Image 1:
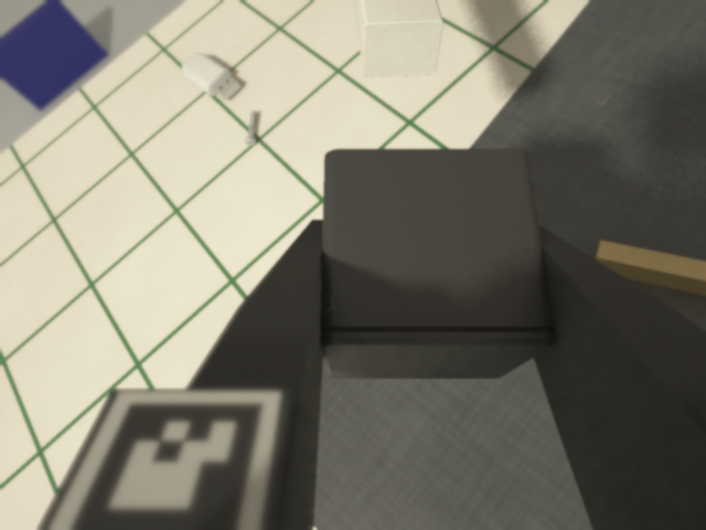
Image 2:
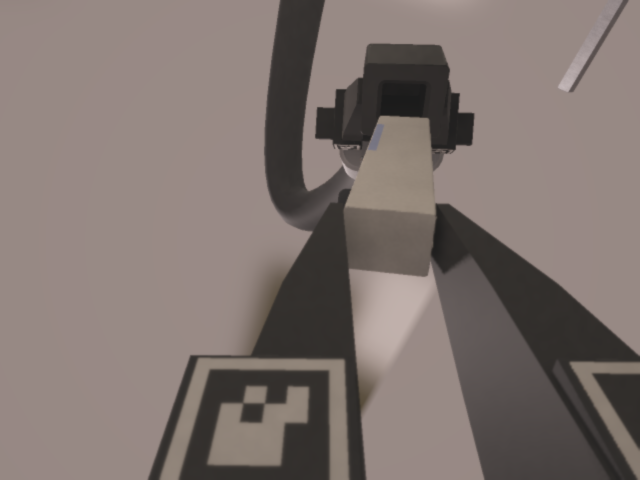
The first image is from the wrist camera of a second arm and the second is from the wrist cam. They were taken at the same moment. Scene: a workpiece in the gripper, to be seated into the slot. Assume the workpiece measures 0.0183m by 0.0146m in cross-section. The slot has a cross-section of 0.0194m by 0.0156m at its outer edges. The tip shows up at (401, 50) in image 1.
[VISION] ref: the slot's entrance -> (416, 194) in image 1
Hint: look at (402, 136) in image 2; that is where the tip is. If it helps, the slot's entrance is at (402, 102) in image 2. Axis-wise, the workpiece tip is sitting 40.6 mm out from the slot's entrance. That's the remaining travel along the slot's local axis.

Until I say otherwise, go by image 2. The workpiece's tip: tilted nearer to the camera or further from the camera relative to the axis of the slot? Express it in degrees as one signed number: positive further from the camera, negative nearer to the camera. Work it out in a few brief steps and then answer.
If it were straight, the workpiece would be seen about 24° from end-on
It's seen about 14° from end-on
Its rear end leans 24 - 14 = 10° nearer to the camera, so its tip points further from the camera
=> 10
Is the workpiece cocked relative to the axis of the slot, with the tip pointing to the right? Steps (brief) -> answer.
Tip at (402, 136)
50 mm back along its center line: (396, 179)
If it were straight, that would be at (406, 207)
The difference has a component of 8.8 px to the left
At about 3.56 px/mm, that's 8.8 / 3.56 = 2.5 mm
Its rear end leans asin(2.5 / 50) = 3° that way, so its tip points to the right
=> Yes
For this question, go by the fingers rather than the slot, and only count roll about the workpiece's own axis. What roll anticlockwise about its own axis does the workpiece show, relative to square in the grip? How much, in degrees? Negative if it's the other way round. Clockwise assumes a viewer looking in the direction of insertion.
-1
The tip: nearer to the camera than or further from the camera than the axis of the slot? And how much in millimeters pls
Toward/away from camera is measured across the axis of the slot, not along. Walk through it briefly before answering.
Image 2: tip at (402, 136), slot at (402, 102)
Image 1: tip at (401, 50), slot at (416, 194)
Let g be the gap along the axis, d the offset away from image 2's camera, and s the offset to the right in image 2
s ≈ -1.1 mm
In image 2 it looks 12.3 mm out along the axis: 0.34 g + 0.94 d + 0.01 s = 12.3
In image 1 it looks 34.6 mm out along the axis: 0.87 g + 0.47 d - 0.15 s = 34.6
Solving: g = 40.4 mm, d = -1.5 mm
=> Nearer, 1.5 mm
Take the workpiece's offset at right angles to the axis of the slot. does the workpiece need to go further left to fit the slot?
no
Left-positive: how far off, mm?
1.1 mm
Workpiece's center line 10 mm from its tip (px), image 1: (396, 25)
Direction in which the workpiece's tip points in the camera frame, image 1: [0.08, 0.85, -0.52]
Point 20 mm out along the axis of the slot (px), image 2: (404, 119)
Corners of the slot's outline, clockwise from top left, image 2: (382, 84), (427, 85), (422, 119), (380, 118)
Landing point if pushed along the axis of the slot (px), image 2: (400, 99)
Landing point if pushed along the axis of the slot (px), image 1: (408, 198)
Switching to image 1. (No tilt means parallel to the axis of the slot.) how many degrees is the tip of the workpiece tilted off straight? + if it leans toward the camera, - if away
+9°
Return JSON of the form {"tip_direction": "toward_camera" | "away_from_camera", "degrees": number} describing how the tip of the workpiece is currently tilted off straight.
{"tip_direction": "toward_camera", "degrees": 9}
